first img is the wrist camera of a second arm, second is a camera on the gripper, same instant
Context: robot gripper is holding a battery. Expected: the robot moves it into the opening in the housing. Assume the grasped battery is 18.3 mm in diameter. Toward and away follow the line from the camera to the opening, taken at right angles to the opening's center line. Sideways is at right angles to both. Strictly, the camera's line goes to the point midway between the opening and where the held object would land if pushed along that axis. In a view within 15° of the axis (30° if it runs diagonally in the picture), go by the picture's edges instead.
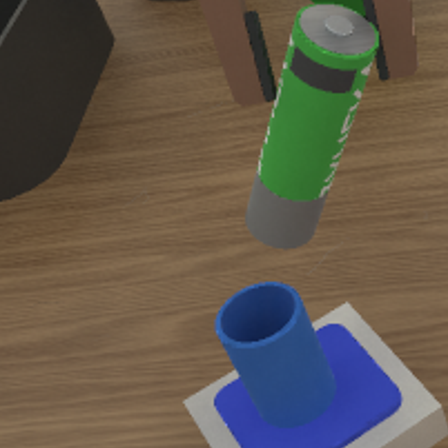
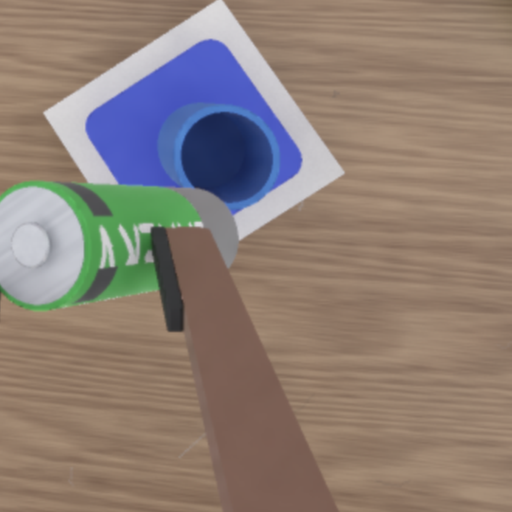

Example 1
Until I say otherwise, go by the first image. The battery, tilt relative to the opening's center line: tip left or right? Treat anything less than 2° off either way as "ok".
Left
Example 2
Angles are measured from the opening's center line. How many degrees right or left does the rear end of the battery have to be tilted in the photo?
23° left.
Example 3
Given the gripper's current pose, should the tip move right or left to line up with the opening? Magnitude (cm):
1.5 cm left
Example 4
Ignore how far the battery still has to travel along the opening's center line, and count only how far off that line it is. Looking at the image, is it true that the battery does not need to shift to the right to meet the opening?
Yes
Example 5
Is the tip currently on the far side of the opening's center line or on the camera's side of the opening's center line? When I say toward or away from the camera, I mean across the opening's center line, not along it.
Far side
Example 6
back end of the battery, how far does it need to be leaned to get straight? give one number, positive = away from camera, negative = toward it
+17°
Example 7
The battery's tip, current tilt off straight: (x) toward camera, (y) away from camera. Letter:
y
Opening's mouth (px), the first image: (258, 313)
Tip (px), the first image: (280, 222)
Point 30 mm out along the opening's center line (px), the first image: (219, 231)
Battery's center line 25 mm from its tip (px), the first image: (300, 157)
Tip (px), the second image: (194, 234)
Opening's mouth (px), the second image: (226, 157)
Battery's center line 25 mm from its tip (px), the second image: (144, 237)
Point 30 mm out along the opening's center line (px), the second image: (254, 168)
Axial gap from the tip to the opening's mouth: 1.8 cm
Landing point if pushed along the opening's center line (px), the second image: (183, 221)
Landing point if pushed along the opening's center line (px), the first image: (299, 269)
